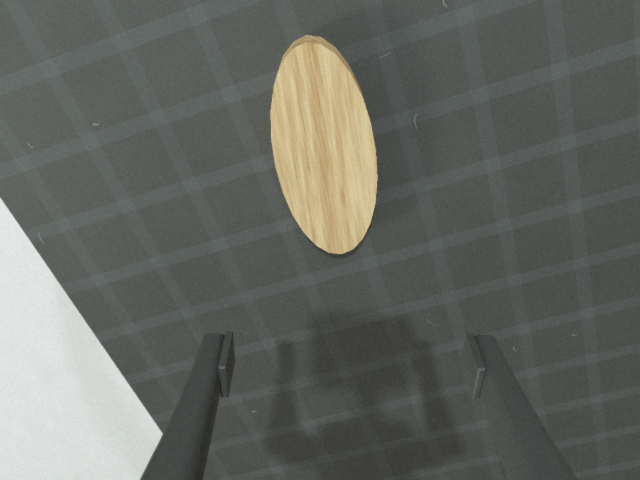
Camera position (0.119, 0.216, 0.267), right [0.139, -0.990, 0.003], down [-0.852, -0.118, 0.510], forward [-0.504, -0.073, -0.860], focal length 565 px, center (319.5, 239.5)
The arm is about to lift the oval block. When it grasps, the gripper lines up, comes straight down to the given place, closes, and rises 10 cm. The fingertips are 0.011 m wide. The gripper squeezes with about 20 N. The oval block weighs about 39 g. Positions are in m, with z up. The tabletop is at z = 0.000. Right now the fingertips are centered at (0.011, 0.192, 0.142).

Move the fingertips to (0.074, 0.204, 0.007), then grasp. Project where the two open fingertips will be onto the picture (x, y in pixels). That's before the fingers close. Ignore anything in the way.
(254, 25) and (404, 27)

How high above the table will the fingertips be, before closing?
0.007 m

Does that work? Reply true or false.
false

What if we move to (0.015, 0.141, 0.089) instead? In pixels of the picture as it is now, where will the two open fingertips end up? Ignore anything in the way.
(388, 257) and (565, 258)

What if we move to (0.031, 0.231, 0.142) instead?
(90, 272) and (339, 274)

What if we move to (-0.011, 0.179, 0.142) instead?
(271, 403) and (483, 405)
